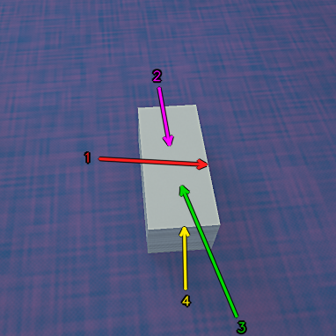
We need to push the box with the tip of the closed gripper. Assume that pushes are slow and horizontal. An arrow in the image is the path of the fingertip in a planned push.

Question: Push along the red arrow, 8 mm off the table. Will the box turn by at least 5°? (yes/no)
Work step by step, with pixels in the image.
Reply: The push goes from [100, 158] to [205, 164].
In the image, it goes mostly right.
The center of mass is at [173, 175]. Projected to the push's height, it's at [172, 180].
The push's line passes above the center of mass.
Pushing right, above the center of mass, turns it clockwise.
Answer: yes
